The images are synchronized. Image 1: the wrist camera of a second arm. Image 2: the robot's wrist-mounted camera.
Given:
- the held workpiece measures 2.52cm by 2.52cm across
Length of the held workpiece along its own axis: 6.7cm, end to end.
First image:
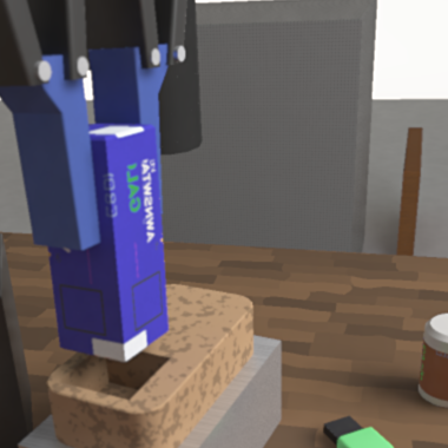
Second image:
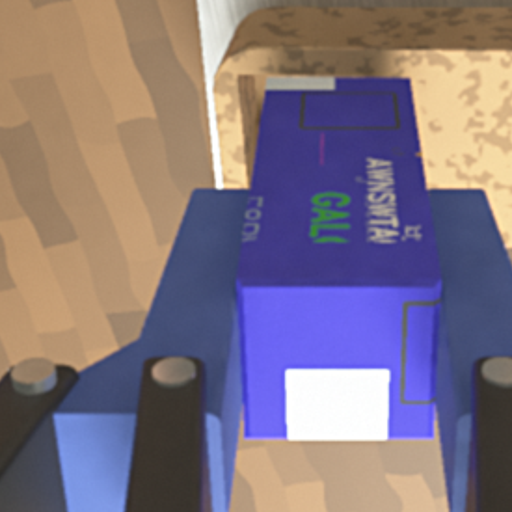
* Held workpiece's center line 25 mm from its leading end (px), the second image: [338, 206]
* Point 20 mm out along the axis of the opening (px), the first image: [109, 314]
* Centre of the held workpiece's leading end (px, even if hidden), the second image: [338, 139]
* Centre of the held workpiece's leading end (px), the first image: [115, 341]
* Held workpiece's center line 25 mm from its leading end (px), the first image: [108, 267]
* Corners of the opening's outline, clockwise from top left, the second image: [237, 74], [378, 75], [380, 198], [248, 195]
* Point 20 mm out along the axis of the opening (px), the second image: [296, 192]
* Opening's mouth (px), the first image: [115, 369]
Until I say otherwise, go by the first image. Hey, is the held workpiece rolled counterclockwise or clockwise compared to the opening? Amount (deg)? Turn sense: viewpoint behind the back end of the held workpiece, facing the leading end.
1.9 degrees clockwise
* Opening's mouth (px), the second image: [310, 138]
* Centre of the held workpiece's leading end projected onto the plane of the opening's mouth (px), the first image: [117, 358]
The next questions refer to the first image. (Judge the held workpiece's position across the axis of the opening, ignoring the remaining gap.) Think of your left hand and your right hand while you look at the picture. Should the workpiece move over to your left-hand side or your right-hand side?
It should move over to the left-hand side.
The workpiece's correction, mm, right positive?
-1.0 mm
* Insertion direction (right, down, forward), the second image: [0.10, -0.50, 0.86]
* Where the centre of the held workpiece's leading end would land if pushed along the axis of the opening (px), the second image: [342, 123]
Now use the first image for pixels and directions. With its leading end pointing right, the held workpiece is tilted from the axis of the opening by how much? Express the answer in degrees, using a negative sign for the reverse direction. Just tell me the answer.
-1.2
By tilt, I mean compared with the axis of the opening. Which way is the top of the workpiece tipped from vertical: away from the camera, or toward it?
away
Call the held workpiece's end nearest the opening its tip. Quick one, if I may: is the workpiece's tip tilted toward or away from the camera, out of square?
Toward
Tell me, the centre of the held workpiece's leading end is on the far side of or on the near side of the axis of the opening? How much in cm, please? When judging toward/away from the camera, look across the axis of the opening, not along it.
0.68 cm to the far side
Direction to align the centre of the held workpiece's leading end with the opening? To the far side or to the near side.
Near side
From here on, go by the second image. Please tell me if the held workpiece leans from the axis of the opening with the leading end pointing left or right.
Left
